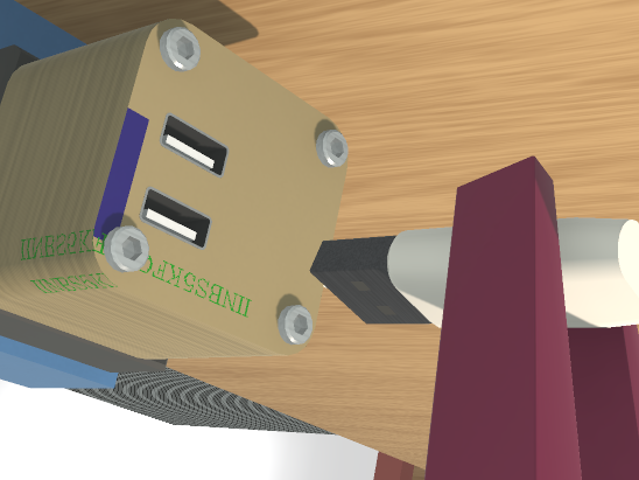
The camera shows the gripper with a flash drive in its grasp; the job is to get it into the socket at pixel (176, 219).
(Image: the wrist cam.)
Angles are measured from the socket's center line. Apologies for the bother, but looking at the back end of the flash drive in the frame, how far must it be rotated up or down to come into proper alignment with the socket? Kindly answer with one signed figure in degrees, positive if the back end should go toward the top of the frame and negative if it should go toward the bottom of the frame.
+2°

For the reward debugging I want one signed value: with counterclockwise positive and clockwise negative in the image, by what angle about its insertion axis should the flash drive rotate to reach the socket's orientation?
14°

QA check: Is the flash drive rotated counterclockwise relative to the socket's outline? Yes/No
No

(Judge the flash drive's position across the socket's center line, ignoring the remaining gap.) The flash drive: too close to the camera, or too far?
Too close

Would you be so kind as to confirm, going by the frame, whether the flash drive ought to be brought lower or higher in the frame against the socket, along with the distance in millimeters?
Higher, 11.1 mm

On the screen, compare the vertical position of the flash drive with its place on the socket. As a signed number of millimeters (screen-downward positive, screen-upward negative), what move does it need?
-11.1 mm
